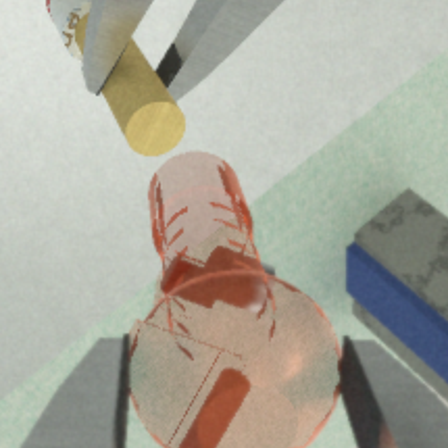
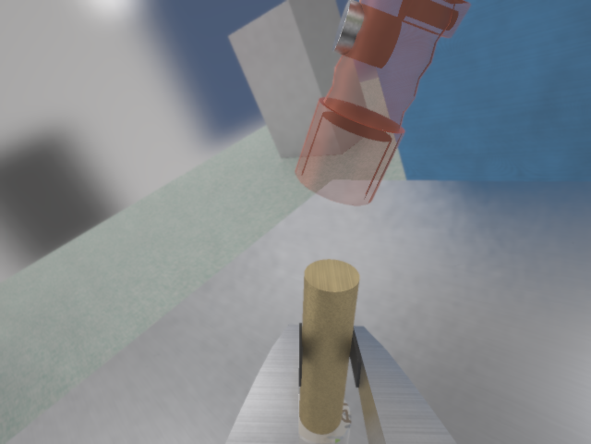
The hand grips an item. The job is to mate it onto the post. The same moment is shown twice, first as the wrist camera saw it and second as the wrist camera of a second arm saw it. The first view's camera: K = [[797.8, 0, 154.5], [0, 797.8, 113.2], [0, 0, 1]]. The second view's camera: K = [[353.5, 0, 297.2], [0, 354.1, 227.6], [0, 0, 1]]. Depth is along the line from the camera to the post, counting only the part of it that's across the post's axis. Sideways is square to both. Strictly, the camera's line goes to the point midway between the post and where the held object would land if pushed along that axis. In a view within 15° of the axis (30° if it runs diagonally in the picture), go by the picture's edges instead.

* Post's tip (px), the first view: (156, 129)
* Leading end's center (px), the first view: (194, 193)
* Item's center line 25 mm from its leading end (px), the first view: (205, 243)
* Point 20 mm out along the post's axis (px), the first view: (178, 167)
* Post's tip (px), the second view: (331, 274)
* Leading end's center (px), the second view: (333, 184)
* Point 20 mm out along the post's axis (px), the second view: (336, 217)
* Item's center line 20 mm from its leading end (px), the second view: (362, 113)
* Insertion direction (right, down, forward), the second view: [-0.02, 0.88, 0.48]
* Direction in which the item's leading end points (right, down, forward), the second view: [-0.30, 0.81, 0.50]
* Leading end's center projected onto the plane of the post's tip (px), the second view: (327, 272)
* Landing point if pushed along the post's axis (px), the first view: (158, 133)

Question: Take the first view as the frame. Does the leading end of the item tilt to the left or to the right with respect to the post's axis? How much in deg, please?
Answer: 8 degrees right

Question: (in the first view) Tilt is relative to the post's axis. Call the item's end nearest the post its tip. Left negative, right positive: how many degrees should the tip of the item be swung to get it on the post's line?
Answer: -8°

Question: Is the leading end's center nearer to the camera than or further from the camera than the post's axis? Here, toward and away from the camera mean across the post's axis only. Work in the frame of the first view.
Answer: Further

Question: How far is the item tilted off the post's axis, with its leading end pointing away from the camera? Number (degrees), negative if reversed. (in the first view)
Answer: 15

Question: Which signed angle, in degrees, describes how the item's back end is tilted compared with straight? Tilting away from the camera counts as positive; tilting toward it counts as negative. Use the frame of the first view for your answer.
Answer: -15°
